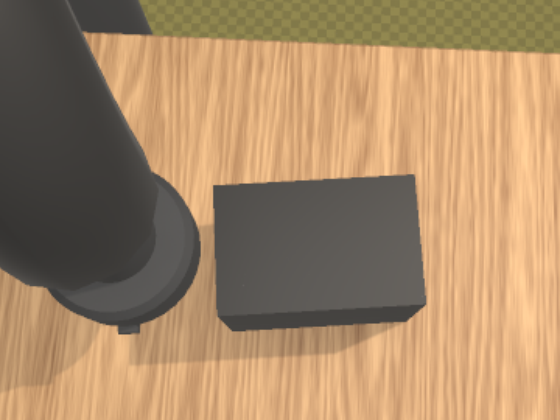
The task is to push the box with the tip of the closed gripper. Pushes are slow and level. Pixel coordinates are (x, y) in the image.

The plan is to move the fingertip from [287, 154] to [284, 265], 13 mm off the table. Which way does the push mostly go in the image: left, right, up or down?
down

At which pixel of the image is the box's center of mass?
[316, 258]

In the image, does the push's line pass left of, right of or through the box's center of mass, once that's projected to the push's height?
Left of it

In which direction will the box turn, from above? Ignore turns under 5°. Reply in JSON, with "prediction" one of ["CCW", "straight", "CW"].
{"prediction": "CCW"}
